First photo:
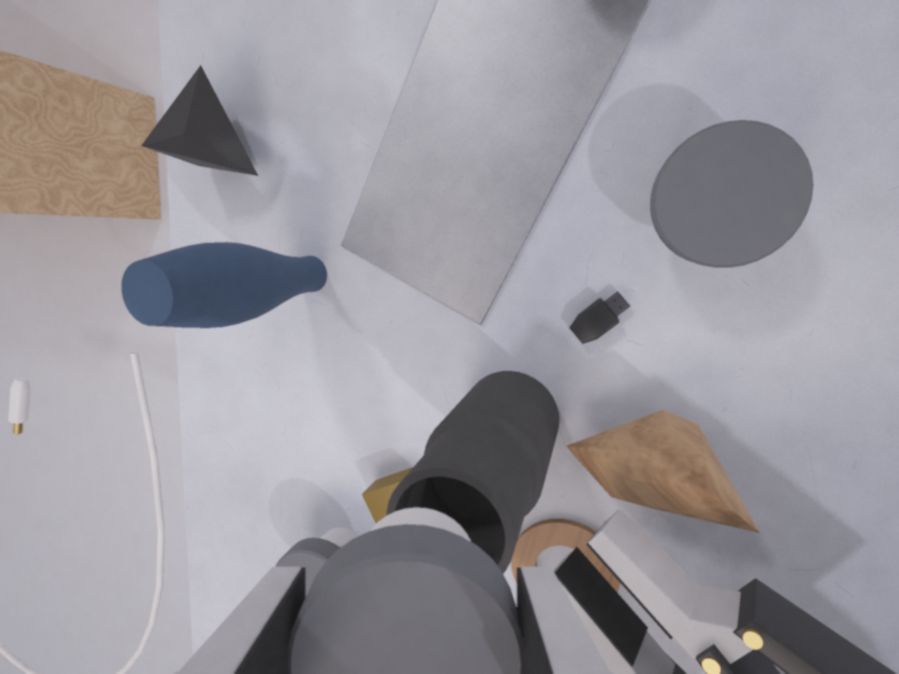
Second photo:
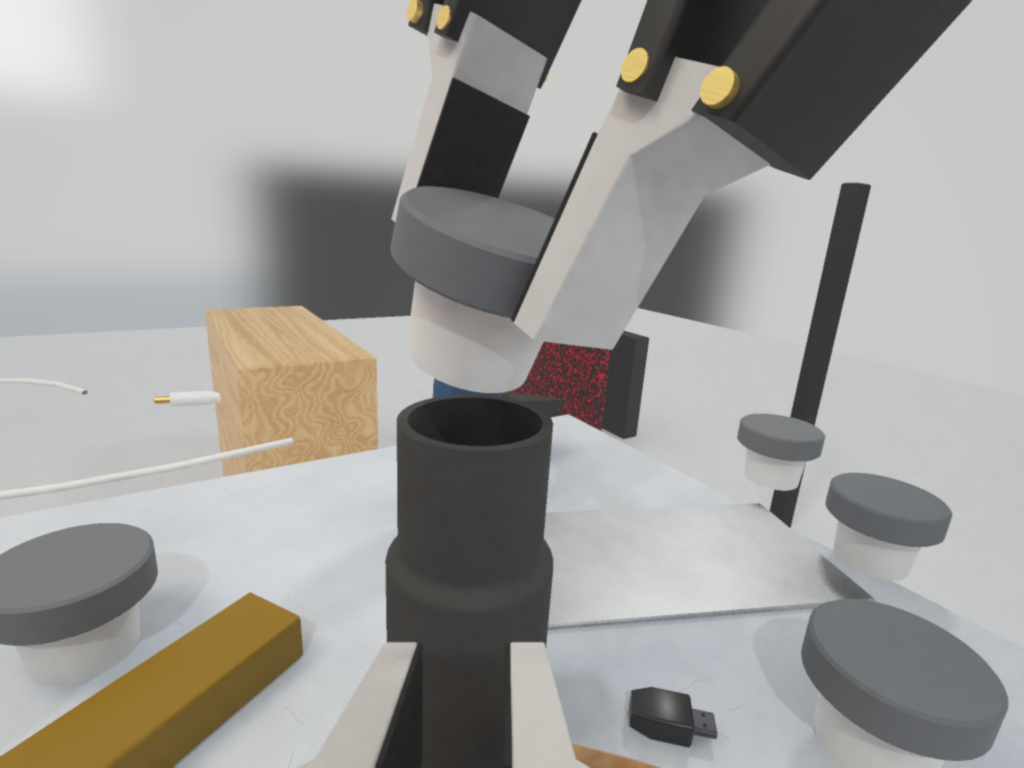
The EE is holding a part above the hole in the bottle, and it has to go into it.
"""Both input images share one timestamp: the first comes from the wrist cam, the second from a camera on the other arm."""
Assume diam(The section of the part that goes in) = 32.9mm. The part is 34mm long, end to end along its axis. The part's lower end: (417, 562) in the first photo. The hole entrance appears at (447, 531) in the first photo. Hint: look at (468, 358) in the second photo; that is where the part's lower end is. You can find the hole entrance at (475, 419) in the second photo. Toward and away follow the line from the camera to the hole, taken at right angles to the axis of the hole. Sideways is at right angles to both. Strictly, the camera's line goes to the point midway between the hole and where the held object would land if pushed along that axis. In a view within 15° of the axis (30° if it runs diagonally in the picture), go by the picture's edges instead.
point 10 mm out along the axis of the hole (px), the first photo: (436, 551)
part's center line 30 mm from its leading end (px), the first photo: (407, 650)
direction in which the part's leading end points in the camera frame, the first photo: [0.00, -0.13, 0.99]
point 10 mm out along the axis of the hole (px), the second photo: (477, 380)
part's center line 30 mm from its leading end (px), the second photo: (501, 241)
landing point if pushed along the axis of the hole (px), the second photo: (466, 415)
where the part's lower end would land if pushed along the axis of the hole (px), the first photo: (436, 530)
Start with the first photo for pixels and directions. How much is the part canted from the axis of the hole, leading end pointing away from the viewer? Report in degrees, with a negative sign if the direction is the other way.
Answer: +11
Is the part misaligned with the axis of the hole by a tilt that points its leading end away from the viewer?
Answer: yes
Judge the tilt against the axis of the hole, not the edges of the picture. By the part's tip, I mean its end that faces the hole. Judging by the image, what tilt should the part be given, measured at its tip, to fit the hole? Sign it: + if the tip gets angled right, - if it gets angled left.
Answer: 14°
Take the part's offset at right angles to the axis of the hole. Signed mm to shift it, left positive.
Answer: -3 mm
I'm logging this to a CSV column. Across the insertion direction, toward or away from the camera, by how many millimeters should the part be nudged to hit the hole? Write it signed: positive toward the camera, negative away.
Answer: 2
